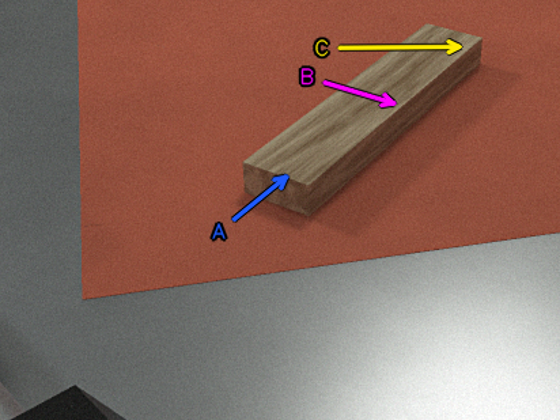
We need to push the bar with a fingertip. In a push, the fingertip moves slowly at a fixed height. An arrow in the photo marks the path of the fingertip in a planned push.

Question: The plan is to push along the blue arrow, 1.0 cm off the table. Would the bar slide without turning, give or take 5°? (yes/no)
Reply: yes
